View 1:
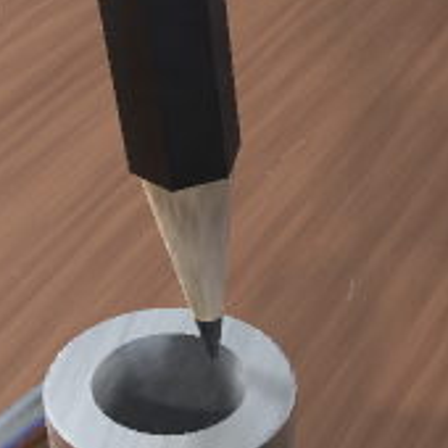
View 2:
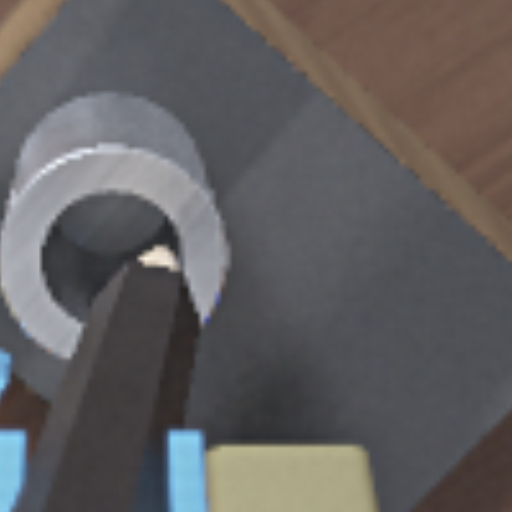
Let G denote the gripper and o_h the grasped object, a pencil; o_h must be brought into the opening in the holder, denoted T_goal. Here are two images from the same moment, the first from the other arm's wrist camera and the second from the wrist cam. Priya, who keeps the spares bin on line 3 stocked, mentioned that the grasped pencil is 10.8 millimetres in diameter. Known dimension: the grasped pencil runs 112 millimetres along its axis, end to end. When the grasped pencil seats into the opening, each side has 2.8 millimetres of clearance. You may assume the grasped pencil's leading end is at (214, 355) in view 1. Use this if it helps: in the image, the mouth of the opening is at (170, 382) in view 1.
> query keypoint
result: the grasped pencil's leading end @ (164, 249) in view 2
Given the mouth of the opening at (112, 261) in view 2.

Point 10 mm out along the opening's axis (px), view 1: (166, 305)
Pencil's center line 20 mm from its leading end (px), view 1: (192, 202)
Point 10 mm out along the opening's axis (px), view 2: (113, 283)
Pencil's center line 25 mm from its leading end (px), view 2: (147, 309)
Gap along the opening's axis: 0.2 mm
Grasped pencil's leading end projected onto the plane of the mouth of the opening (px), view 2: (164, 248)
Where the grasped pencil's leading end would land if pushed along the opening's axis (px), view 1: (214, 357)

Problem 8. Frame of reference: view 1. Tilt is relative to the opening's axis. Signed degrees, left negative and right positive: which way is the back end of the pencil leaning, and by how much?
-5.2°

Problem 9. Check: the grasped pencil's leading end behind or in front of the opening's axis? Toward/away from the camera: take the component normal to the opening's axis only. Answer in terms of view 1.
Behind

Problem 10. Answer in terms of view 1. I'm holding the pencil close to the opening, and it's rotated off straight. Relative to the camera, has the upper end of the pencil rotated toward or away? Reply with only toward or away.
toward

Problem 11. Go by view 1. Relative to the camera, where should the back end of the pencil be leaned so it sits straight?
Away from the camera
